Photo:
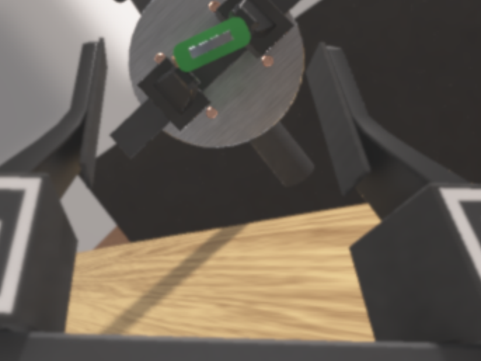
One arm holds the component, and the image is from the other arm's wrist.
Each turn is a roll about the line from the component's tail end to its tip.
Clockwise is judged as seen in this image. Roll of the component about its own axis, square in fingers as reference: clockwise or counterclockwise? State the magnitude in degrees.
clockwise, 18.7°
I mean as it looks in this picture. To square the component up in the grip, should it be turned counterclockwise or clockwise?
counterclockwise
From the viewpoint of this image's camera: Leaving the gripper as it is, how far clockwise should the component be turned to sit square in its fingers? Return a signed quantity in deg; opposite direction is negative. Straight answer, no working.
-18.7
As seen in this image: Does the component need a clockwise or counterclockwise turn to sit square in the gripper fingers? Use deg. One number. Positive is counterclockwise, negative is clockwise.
18.7
